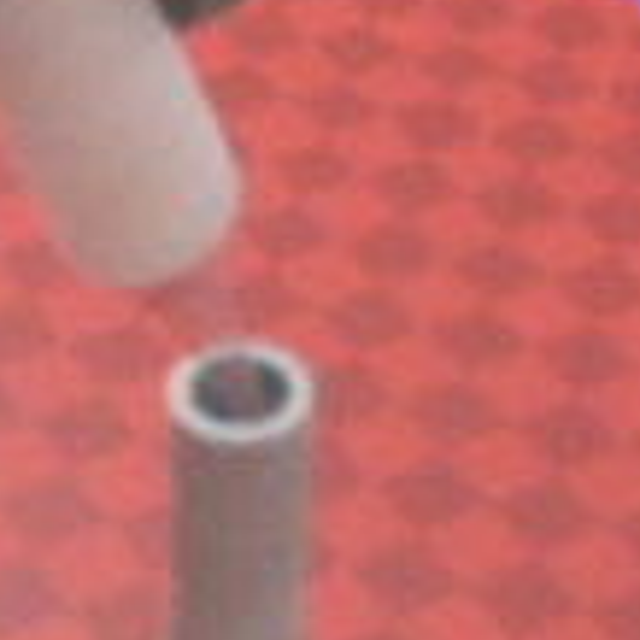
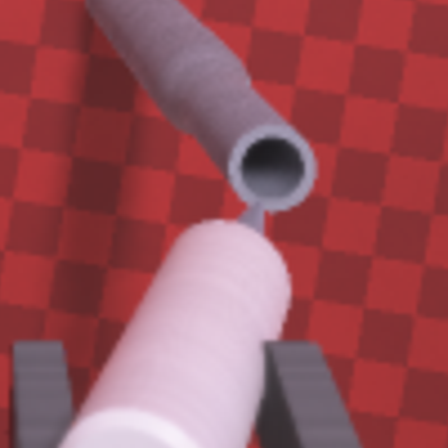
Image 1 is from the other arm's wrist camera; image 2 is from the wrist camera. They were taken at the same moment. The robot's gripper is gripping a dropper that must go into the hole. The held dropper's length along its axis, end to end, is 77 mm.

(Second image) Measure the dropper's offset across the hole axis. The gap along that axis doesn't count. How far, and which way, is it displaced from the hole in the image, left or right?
2.1 mm left

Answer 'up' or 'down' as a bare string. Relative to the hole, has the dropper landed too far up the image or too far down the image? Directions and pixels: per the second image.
down

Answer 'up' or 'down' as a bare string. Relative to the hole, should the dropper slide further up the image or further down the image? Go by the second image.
up

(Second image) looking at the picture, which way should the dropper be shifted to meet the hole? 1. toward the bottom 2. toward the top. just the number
2

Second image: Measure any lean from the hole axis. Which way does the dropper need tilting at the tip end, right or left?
Left

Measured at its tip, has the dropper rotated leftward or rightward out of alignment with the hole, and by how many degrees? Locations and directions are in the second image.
Rightward, 22°
